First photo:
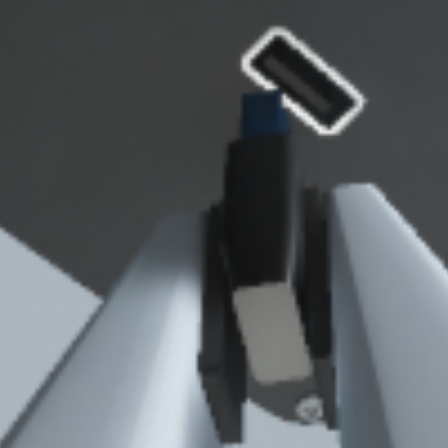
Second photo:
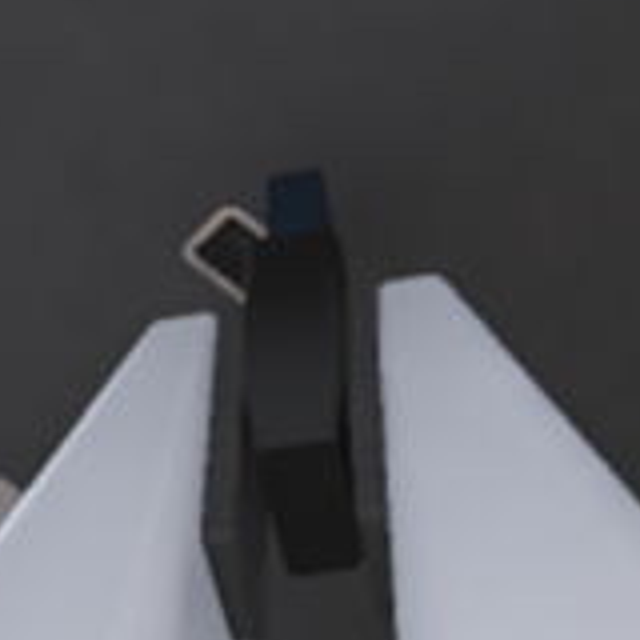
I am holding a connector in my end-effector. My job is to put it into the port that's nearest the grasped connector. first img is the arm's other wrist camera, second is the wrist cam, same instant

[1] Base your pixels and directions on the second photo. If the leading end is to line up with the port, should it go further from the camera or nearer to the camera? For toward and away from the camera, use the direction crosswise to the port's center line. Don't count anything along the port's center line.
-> further

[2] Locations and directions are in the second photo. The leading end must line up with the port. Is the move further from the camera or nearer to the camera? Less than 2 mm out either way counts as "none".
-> further

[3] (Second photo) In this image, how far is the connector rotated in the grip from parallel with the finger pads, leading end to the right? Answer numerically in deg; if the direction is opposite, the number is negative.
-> 0

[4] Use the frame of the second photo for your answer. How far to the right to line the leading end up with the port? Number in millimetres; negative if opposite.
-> -3.4

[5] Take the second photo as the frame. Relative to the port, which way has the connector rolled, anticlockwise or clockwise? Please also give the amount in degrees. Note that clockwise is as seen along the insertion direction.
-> 36° clockwise

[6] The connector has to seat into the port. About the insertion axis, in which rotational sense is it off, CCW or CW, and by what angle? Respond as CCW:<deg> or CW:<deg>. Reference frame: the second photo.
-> CW:36

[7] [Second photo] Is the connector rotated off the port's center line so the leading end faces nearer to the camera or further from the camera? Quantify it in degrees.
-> 0°

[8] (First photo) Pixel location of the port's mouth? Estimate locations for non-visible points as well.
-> (303, 82)

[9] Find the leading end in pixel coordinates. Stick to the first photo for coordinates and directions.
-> (271, 137)

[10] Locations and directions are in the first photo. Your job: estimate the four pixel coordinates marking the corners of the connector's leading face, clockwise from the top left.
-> (241, 94), (281, 86), (301, 178), (262, 185)

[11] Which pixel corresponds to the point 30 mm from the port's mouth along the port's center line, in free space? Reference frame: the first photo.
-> (314, 230)

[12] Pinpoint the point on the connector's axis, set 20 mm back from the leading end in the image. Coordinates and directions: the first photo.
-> (272, 237)

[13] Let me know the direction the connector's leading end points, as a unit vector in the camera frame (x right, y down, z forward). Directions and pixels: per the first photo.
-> [-0.01, -0.54, 0.84]

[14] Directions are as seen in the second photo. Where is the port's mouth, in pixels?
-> (266, 276)

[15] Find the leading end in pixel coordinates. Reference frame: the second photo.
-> (308, 234)

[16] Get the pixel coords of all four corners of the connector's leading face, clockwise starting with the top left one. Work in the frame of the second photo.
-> (266, 174), (321, 165), (348, 290), (295, 299)

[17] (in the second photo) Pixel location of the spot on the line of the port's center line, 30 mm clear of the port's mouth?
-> (256, 504)

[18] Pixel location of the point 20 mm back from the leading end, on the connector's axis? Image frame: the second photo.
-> (309, 373)

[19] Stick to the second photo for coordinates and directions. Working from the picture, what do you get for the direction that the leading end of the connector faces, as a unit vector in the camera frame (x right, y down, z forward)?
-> [-0.01, -0.54, 0.84]

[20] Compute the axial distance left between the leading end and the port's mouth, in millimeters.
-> 2.5

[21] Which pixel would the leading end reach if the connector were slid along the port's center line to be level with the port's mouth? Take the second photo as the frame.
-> (308, 219)

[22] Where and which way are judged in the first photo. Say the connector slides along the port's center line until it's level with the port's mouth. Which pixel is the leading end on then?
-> (271, 126)
